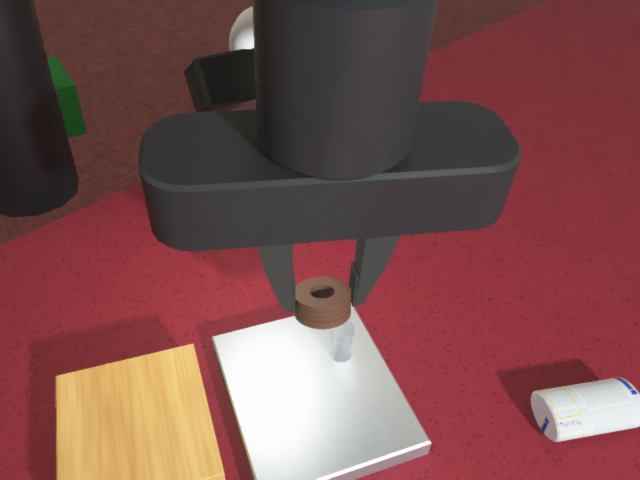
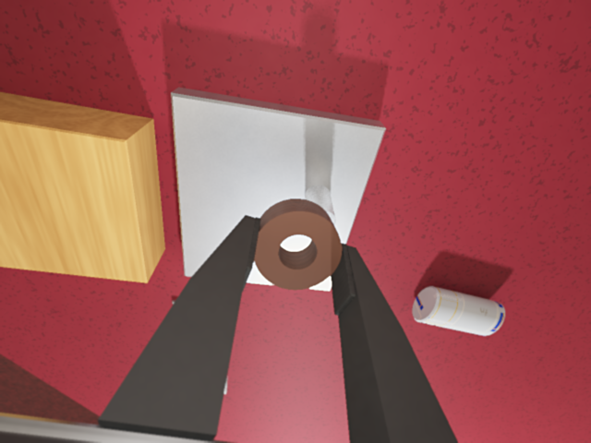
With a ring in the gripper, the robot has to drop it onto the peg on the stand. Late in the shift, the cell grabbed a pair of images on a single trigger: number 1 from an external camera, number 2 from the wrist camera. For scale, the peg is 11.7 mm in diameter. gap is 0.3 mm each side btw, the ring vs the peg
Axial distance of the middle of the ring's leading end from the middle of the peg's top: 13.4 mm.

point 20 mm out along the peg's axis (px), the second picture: (326, 256)

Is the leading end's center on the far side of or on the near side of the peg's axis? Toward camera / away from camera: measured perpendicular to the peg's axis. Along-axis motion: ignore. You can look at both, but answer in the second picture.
near side

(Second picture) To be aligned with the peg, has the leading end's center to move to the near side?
no
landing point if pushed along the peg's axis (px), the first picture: (321, 330)

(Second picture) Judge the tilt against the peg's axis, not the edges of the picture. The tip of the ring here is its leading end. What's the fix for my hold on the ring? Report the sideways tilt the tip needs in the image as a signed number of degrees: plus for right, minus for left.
5°

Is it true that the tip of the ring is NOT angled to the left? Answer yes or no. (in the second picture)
no
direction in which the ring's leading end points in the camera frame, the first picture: [0.02, 0.89, 0.46]
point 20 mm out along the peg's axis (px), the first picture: (346, 301)
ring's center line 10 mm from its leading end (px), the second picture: (297, 249)
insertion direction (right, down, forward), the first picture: [-0.04, 0.77, 0.64]
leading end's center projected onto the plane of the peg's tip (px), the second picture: (294, 214)
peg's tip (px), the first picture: (343, 328)
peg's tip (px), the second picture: (321, 222)
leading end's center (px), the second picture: (294, 235)
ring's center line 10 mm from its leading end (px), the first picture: (322, 295)

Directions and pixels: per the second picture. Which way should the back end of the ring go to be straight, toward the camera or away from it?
Away from the camera, by 12°.
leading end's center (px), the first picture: (322, 312)

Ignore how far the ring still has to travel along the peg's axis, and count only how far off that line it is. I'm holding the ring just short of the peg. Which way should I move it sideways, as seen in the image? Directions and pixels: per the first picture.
Right.
